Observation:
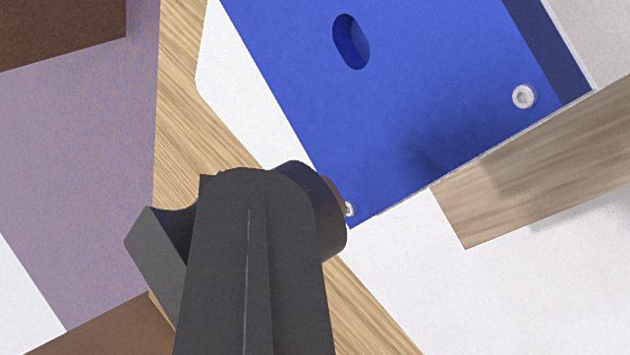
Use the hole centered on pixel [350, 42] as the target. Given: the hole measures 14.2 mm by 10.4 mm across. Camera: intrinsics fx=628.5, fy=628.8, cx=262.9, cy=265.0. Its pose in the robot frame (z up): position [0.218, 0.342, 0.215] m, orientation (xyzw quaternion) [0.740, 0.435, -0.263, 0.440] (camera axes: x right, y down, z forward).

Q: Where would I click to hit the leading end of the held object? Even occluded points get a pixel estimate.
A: [329, 197]

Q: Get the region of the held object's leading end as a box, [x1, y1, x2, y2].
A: [313, 174, 346, 220]

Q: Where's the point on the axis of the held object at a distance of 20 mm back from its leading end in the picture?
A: [269, 231]

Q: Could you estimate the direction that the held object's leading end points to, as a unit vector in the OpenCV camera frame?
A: [0.75, -0.45, 0.48]

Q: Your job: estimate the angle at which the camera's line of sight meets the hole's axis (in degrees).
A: 47

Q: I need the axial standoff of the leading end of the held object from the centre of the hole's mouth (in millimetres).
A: 18.7

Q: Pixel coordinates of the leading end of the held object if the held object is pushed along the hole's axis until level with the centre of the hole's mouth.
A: [380, 171]

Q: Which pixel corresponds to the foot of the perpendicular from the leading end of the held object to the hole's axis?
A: [293, 62]

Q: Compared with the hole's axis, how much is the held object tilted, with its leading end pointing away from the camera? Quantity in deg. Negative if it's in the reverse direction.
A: 1

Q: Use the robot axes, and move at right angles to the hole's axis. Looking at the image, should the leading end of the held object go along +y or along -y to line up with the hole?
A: +y

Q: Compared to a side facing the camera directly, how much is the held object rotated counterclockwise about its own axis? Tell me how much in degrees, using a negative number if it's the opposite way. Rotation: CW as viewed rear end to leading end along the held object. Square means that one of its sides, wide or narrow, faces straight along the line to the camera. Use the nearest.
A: 5

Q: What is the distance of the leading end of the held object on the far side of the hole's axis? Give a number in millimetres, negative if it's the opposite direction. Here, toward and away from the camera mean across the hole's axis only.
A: 7.0

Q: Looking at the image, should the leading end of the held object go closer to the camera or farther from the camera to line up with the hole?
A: closer

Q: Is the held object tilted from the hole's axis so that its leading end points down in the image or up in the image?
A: up

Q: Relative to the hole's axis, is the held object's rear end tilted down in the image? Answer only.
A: yes

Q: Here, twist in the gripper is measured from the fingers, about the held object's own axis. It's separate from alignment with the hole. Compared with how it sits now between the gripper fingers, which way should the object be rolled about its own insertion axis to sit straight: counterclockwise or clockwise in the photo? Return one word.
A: counterclockwise

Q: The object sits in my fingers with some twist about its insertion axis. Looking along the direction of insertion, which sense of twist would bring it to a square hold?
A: Counterclockwise

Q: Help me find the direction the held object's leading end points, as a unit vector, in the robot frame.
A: [-0.03, -0.01, -1.00]

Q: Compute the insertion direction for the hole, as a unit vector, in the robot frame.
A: [0.00, 0.00, -1.00]

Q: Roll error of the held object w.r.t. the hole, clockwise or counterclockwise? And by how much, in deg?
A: 2° counterclockwise

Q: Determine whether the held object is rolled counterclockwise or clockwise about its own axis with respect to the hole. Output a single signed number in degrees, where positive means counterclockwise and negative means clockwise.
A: 2

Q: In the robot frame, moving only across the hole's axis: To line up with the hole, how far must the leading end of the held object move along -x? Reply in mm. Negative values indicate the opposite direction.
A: 31.0

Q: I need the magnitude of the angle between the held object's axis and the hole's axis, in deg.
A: 2
